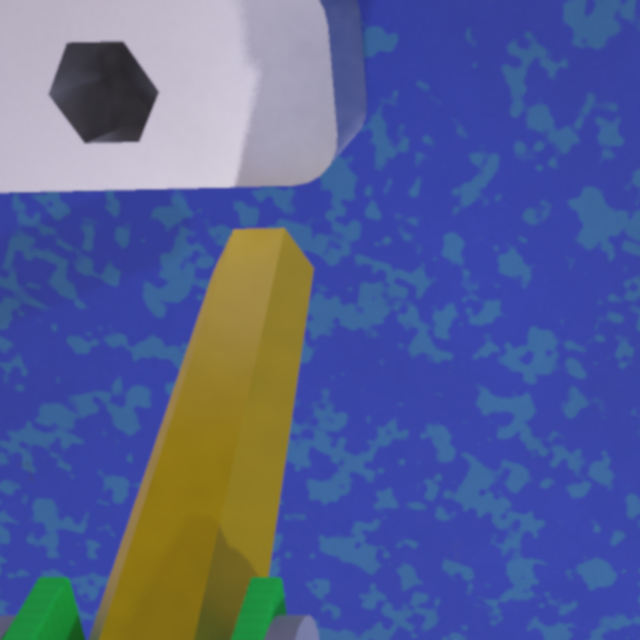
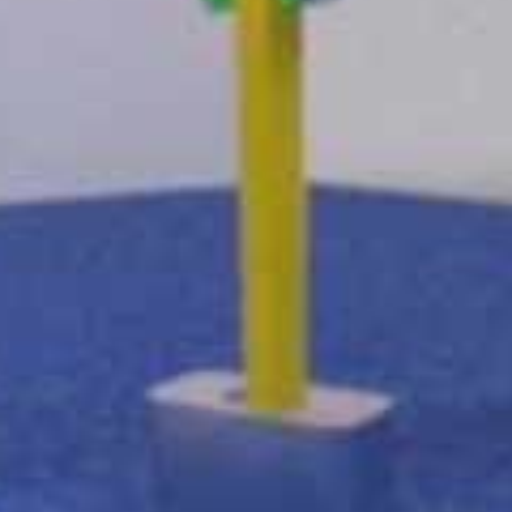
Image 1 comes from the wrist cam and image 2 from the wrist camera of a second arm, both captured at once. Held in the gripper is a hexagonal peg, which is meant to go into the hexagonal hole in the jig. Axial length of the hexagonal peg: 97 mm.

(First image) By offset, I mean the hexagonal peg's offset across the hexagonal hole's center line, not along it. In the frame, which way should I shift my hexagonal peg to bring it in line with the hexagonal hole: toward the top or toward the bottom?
top
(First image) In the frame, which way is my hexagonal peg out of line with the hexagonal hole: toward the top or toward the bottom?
bottom
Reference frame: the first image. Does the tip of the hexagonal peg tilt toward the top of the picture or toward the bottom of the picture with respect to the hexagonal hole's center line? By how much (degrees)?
Up, 8°
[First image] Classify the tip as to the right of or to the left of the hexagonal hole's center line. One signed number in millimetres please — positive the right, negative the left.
21
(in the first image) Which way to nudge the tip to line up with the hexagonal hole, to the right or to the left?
Left
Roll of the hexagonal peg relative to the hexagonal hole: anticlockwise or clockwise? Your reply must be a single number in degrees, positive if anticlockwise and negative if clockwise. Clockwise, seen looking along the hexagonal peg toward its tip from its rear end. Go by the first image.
-2
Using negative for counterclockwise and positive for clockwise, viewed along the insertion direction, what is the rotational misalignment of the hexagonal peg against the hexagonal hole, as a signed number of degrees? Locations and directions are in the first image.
+2°
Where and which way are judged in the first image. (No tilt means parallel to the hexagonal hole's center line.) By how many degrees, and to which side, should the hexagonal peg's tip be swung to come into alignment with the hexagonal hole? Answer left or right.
5 degrees, right
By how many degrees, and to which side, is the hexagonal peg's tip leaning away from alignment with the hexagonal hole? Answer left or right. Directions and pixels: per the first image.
5 degrees, left
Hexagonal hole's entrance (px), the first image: [103, 93]
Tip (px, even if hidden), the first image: [264, 266]
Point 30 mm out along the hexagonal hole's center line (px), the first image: [12, 123]
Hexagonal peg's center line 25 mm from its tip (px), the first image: [244, 349]
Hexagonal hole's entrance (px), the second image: [252, 395]
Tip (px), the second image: [276, 404]
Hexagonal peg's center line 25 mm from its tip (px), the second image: [274, 288]
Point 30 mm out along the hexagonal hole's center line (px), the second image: [249, 266]
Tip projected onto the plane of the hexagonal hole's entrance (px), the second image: [277, 435]
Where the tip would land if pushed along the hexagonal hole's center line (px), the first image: [273, 255]
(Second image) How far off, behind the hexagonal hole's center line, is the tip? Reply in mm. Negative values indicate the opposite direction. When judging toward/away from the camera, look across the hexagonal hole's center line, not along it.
-30
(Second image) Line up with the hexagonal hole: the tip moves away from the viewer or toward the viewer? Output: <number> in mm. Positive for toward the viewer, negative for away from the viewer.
-30
